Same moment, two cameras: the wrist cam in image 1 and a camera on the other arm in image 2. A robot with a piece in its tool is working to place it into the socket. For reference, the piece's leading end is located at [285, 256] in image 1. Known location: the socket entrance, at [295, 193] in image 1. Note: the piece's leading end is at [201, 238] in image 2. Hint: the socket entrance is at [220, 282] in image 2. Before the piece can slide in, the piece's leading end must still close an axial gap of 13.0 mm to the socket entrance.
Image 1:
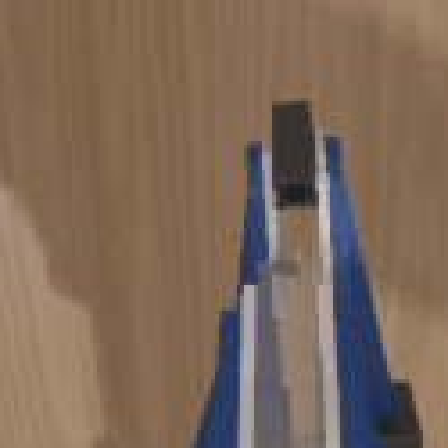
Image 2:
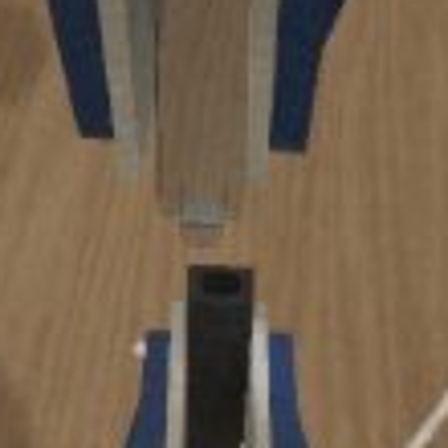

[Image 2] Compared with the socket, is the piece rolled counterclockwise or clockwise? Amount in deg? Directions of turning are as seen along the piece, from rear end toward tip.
Unclear from this view: probably between 22.0° clockwise and 9.0° counterclockwise. A closer look or another angle would help.
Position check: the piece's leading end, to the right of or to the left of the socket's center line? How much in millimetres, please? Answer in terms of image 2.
2.1 mm left
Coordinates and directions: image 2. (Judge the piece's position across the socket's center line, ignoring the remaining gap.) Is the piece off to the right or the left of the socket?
It's off to the left.
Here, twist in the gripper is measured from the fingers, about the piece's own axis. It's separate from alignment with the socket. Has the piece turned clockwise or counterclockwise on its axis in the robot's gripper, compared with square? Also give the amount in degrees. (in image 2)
Hard to tell from this view: somewhere between 22.0° clockwise and 9.0° counterclockwise. A closer look or another angle would help.
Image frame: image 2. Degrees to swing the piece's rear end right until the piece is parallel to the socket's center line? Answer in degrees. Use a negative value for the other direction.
0.0
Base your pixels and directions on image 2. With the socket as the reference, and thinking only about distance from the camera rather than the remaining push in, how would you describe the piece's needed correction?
Further from the camera
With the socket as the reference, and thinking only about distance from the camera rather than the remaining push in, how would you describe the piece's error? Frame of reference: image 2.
Closer to the camera than the target
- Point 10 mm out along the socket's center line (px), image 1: [297, 219]
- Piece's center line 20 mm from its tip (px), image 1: [287, 323]
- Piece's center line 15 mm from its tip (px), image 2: [203, 127]
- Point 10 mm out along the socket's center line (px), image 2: [222, 222]
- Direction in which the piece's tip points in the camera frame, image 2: [-0.01, 0.64, 0.77]
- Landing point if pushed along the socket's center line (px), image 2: [200, 317]
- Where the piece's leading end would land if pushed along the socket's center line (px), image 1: [284, 221]
